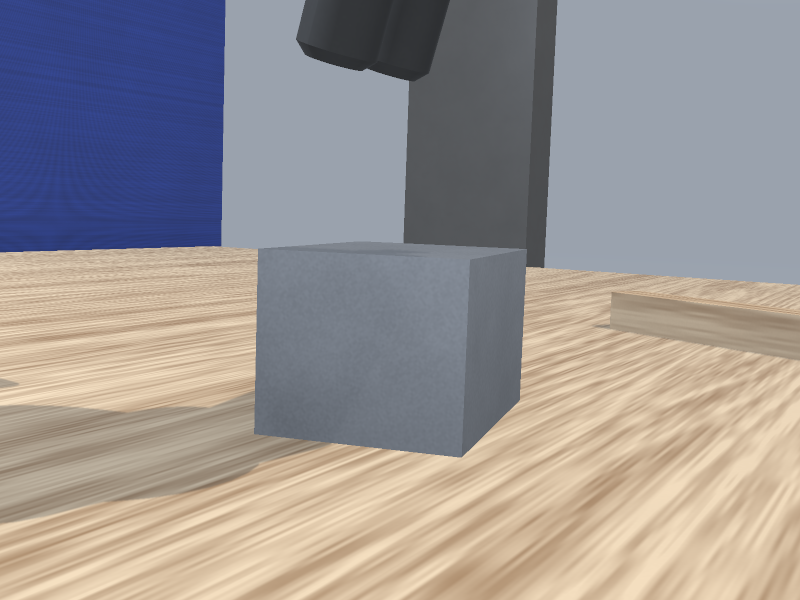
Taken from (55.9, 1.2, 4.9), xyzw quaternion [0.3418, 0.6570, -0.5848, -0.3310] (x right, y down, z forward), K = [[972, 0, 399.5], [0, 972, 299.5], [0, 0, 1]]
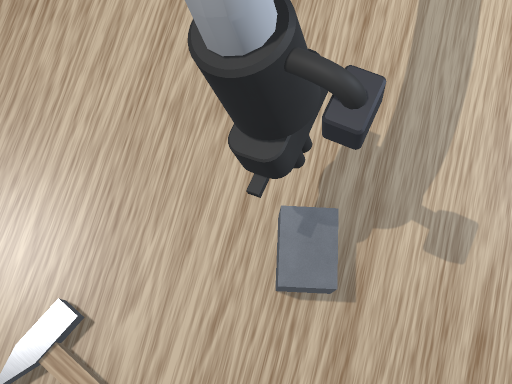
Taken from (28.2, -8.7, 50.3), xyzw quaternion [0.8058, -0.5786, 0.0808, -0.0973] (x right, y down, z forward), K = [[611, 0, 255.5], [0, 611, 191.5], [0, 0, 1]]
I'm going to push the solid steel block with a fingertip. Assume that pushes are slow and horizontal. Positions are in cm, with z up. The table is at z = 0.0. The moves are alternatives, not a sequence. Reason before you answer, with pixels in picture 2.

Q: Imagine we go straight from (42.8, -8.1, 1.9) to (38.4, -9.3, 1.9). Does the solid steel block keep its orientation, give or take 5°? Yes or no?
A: Center of mass: (306, 250)
Path: (294, 173) to (292, 228)
Looking along the push, its line passes 1.2 cm right of the center of mass.
Pushing on the right turns it counterclockwise.
Answer: No

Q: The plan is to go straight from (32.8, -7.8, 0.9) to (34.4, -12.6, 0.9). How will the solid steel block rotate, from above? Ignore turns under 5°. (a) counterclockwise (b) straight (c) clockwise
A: Center of mass: (306, 250)
Path: (252, 289) to (315, 289)
Looking along the push, its line passes 3.0 cm right of the center of mass.
Pushing on the right turns it counterclockwise.
Answer: a

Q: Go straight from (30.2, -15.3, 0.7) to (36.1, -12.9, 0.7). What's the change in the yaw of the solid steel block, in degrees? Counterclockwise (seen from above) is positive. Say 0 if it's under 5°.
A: Center of mass: (306, 250)
Path: (332, 351) to (324, 271)
Looking along the push, its line passes 1.5 cm right of the center of mass.
Pushing on the right turns it counterclockwise.
Answer: 22
